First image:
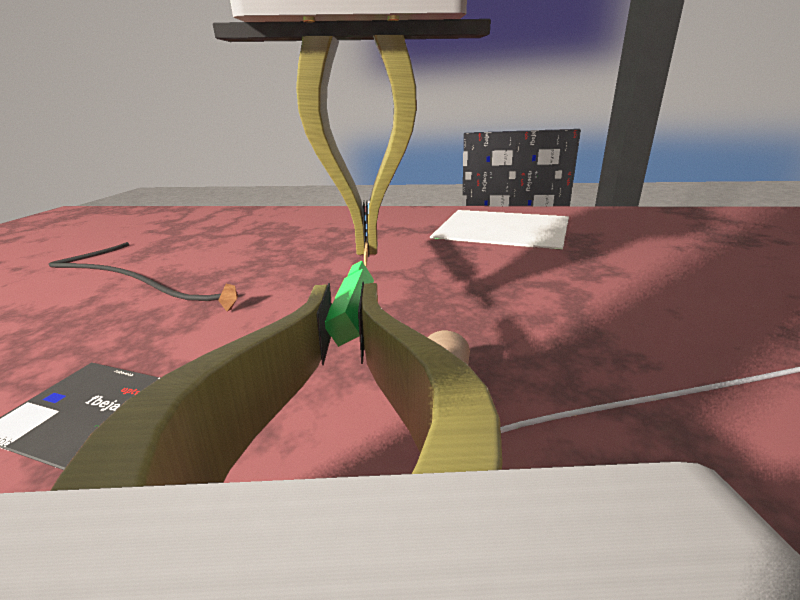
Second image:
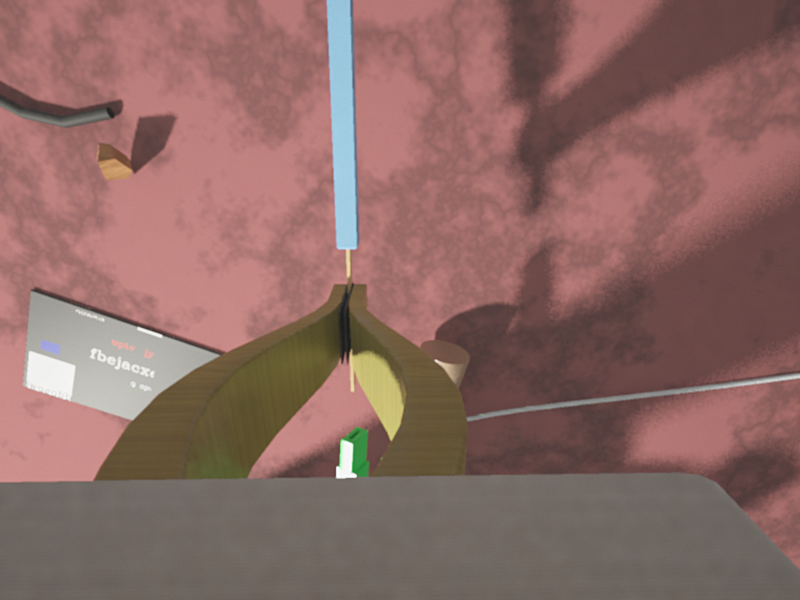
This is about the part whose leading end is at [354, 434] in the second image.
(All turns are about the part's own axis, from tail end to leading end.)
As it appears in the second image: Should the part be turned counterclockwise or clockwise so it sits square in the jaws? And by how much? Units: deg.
counterclockwise, 28 deg
